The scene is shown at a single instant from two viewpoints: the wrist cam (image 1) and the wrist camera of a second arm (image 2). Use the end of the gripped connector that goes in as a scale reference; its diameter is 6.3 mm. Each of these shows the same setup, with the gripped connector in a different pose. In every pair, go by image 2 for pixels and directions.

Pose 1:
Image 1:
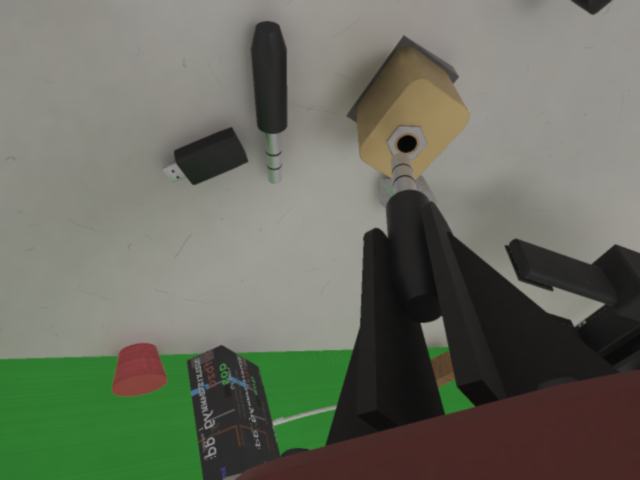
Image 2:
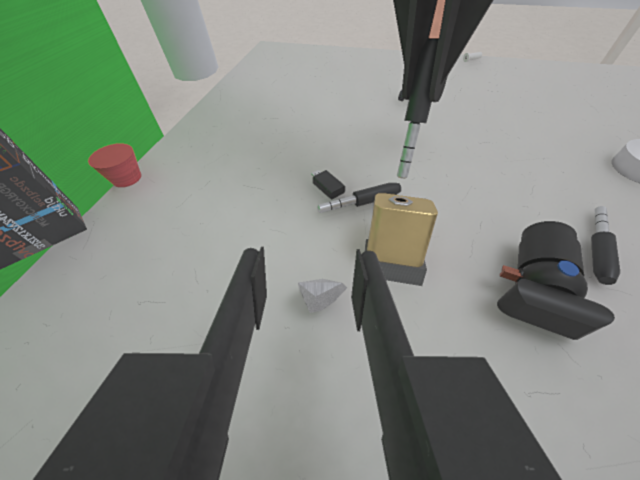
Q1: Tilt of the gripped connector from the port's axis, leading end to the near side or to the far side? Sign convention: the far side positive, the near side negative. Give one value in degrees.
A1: -6

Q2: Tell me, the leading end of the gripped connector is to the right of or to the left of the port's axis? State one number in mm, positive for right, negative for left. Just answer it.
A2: -2.1

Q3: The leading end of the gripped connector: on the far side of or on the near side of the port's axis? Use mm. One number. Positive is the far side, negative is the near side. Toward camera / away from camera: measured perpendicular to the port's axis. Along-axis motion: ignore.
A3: 3.2
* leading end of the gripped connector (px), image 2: (401, 177)
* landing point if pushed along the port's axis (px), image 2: (397, 197)
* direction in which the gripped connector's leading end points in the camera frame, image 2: [-0.12, 0.91, 0.40]

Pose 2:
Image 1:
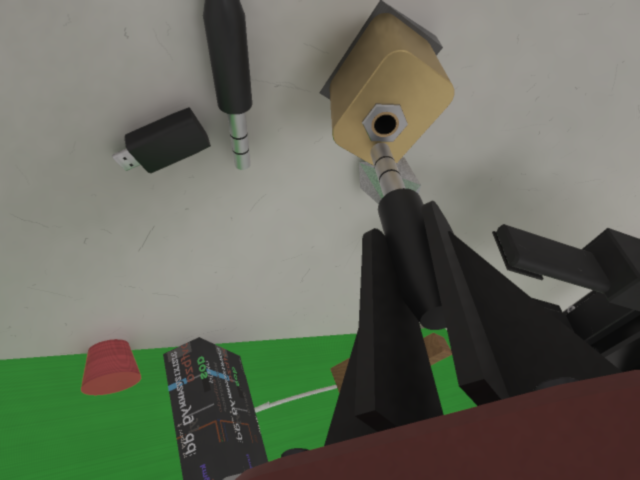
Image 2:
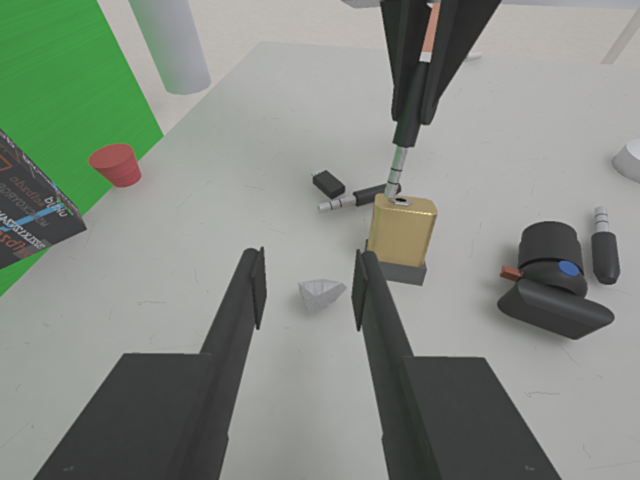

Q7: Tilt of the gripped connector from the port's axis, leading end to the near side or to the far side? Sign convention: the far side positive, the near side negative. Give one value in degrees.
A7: 1

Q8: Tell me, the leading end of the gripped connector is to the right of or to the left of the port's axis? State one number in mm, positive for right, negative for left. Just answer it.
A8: -6.9

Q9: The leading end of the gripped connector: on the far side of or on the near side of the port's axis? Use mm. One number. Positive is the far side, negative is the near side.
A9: -4.1
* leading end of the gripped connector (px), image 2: (388, 197)
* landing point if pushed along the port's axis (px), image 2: (388, 200)
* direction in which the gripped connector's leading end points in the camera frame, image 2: [-0.13, 0.85, 0.52]

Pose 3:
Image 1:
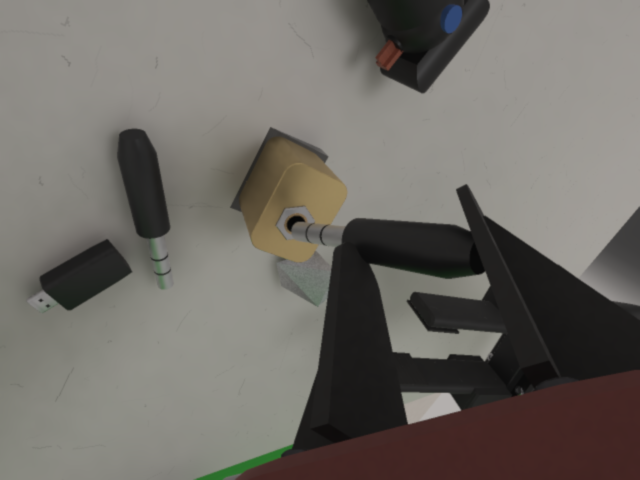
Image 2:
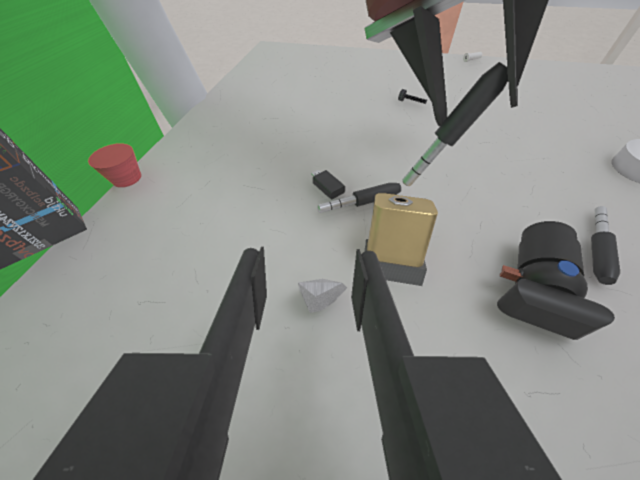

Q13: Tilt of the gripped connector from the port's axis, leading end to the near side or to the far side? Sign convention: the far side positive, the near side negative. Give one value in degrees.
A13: 6

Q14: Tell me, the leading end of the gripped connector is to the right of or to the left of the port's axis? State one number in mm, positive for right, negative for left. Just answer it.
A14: 0.7

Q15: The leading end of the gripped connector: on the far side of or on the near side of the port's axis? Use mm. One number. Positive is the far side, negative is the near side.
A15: 2.5
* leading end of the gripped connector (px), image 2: (405, 183)
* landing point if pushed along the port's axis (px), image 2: (402, 198)
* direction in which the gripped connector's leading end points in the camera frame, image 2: [-0.47, 0.64, 0.61]
